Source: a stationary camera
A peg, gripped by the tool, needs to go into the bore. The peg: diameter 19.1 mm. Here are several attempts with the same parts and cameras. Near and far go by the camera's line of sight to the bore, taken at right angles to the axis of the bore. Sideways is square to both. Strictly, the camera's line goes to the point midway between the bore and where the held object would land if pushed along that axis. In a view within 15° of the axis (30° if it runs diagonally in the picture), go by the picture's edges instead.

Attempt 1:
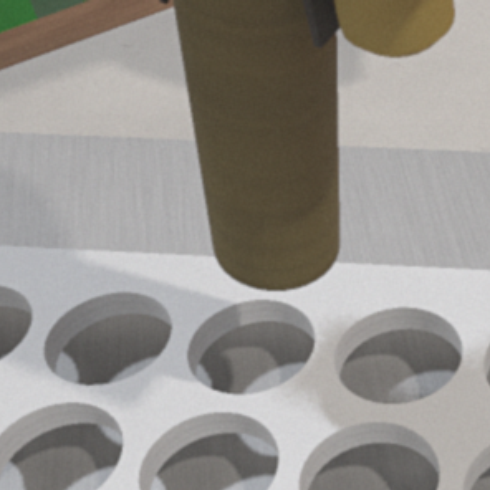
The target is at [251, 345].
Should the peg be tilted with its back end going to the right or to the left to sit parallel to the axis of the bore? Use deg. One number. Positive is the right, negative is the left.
-7

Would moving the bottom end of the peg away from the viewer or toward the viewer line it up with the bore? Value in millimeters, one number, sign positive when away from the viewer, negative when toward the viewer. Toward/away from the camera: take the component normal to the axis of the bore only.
11

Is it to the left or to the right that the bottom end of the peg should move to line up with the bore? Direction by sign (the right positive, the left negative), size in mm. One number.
-9
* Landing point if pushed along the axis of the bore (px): [312, 374]
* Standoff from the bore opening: 30 mm

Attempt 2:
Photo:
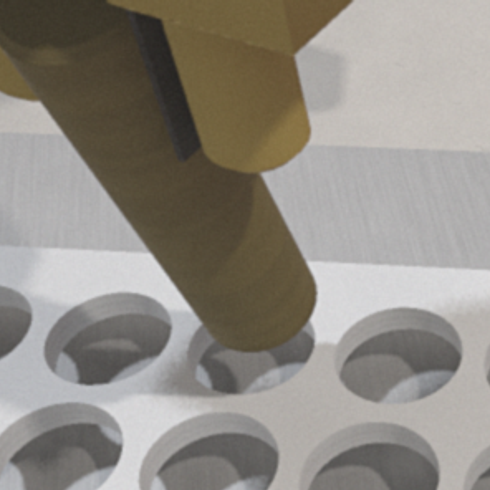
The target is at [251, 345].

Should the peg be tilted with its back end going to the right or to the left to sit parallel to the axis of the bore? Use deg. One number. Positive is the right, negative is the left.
9

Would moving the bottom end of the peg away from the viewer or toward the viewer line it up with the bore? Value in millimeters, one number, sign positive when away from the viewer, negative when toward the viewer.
9

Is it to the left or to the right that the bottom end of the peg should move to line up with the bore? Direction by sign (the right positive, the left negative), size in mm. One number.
-4
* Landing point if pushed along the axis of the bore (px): [283, 373]
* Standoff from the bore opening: 17 mm
